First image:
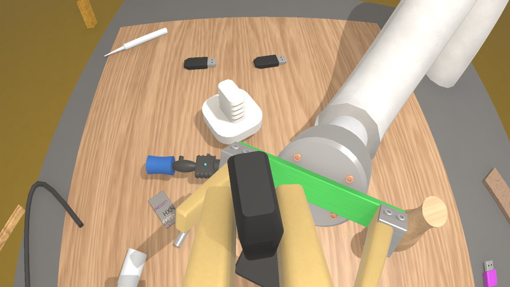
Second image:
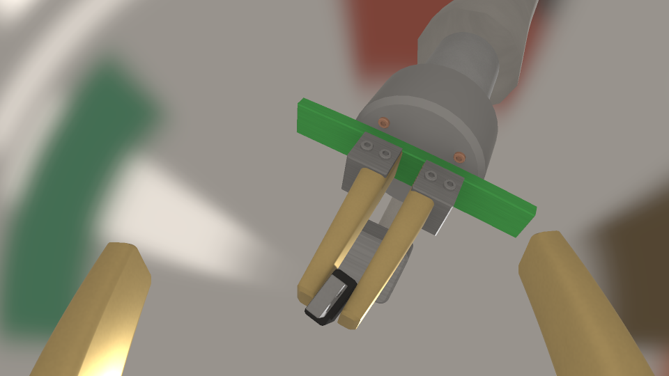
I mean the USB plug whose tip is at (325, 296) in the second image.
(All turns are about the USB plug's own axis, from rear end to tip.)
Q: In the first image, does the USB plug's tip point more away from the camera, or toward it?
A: Away

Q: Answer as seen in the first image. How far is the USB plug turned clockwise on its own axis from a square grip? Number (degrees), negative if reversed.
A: -8

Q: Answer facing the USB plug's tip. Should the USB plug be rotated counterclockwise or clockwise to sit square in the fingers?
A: Counterclockwise
